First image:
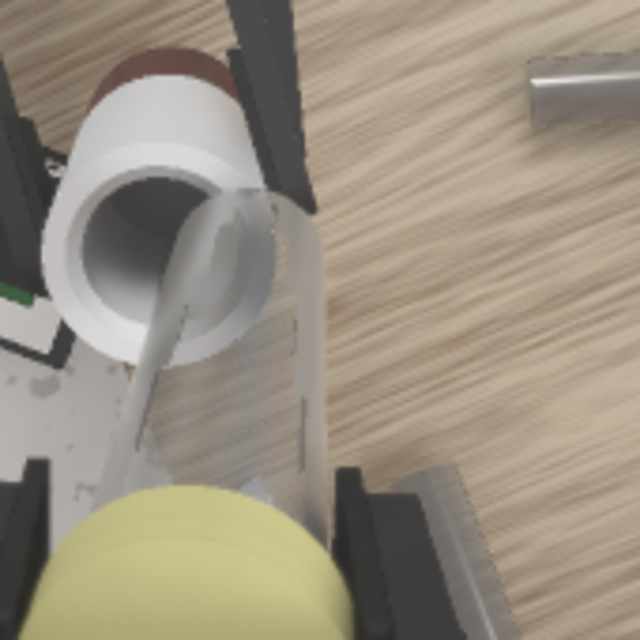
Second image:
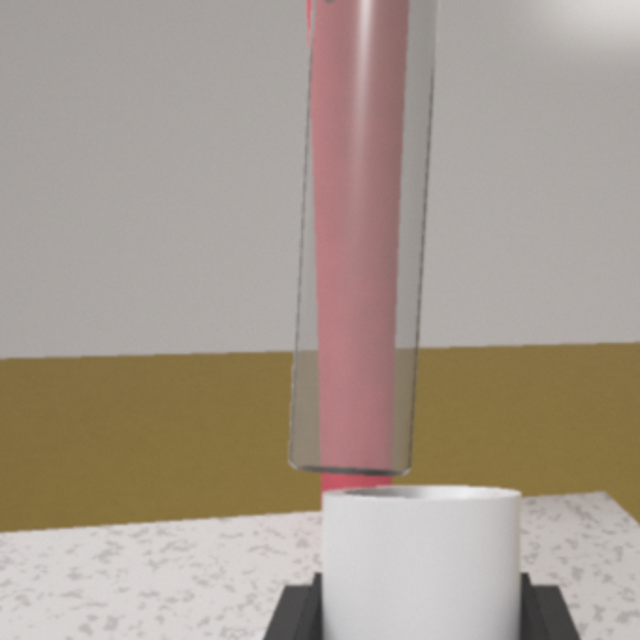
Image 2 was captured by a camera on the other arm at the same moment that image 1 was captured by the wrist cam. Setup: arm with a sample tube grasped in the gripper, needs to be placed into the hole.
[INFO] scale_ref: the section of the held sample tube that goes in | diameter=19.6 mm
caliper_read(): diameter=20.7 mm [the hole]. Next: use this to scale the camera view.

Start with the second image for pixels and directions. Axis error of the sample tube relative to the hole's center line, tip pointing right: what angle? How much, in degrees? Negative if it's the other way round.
-3

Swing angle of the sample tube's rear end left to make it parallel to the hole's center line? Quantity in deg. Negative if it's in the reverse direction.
3

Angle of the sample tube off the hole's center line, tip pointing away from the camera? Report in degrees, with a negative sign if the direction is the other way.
2

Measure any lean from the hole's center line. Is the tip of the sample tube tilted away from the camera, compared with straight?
Yes

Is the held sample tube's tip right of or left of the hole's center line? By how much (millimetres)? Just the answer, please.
Left, 11.3 mm

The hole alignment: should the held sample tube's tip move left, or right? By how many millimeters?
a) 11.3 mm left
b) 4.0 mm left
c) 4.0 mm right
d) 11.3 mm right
d

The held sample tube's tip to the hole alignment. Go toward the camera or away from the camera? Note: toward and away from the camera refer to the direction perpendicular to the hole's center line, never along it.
Toward

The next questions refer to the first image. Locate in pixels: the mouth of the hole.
(158, 257)

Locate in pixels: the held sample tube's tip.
(249, 259)

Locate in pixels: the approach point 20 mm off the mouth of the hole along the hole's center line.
(153, 306)

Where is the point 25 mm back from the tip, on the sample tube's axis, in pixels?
(239, 323)

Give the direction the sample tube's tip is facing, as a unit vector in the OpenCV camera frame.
[0.09, -0.28, 0.96]

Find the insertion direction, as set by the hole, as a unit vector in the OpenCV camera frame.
[0.03, -0.29, 0.96]

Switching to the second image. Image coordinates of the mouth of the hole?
(421, 492)

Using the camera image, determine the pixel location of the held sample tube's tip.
(350, 470)

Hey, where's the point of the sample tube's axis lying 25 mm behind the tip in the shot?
(358, 312)

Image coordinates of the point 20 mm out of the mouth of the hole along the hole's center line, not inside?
(421, 363)

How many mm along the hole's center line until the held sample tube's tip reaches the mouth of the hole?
3.3 mm

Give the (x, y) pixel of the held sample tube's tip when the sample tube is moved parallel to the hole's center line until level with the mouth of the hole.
(350, 491)

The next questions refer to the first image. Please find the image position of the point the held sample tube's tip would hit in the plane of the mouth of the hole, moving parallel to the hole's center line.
(248, 252)

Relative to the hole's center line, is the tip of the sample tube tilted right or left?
Right

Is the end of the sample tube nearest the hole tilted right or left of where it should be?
right
